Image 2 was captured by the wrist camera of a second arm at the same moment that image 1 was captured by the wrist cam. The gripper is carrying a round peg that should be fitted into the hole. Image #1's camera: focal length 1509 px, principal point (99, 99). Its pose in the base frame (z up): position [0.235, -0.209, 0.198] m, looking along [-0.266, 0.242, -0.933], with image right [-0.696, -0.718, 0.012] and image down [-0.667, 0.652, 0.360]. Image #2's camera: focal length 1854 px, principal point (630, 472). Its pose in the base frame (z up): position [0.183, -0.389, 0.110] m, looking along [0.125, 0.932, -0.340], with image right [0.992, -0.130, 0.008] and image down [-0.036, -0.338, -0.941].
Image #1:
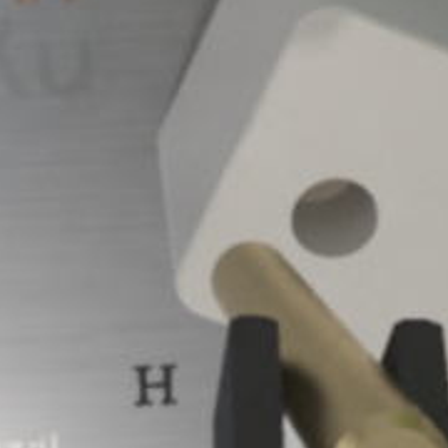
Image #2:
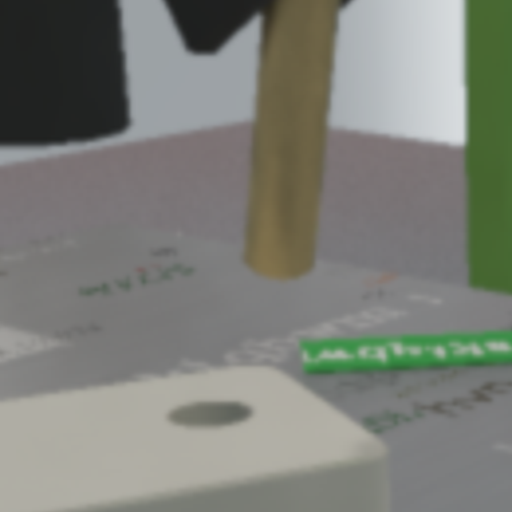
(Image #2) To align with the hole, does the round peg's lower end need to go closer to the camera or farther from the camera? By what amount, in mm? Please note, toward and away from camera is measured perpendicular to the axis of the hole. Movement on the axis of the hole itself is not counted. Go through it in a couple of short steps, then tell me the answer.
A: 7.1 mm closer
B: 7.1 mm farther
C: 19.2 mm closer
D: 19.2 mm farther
Image #2: tip at (278, 267), hole at (210, 413)
Image #1: tip at (249, 278), hole at (334, 218)
Let g be the gap along the axis, d the offset away from image #2's camera, and s the offset to the right in image #2
s ≈ 8.9 mm
In image #2 it looks 16.8 mm out along the axis: 0.95 g + 0.3 d - 0.01 s = 16.8
In image #1 it looks -10.4 mm across the axis (right is positive): -0.89 d - 0.46 s = -10.4
Solving: g = 15.5 mm, d = 7.1 mm
=> A
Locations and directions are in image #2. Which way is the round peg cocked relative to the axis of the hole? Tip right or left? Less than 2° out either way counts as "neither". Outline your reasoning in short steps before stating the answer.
Tip at (278, 267)
30 mm back along its center line: (299, 23)
If it were straight, that would be at (263, 7)
The difference has a component of 33.7 px right
At about 9.11 px/mm, that's 33.7 / 9.11 = 3.7 mm
Its tail end leans asin(3.7 / 30) = 7° that way, so its tip points left
=> Left
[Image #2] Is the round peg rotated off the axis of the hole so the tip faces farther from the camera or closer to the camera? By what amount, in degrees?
13° farther
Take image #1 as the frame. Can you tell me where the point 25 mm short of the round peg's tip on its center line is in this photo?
(297, 344)
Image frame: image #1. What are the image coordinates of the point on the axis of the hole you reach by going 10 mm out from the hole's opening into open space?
(349, 258)
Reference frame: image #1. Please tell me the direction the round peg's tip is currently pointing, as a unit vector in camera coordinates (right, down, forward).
[-0.07, -0.11, 0.99]
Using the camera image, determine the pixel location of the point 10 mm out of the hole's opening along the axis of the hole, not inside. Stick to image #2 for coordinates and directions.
(204, 331)
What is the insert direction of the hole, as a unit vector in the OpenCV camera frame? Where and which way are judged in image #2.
[-0.01, 0.94, 0.34]
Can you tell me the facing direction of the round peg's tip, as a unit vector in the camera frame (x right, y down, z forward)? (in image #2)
[-0.18, 0.84, 0.51]
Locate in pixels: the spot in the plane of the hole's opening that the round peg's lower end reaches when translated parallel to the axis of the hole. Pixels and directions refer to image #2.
(285, 391)
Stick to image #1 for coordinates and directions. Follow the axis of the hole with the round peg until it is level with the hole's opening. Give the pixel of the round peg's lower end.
(235, 215)
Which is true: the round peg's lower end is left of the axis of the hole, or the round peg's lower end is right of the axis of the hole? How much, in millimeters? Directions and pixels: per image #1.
10.7 mm left
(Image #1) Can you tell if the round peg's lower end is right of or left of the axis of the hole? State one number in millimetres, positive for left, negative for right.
10.7
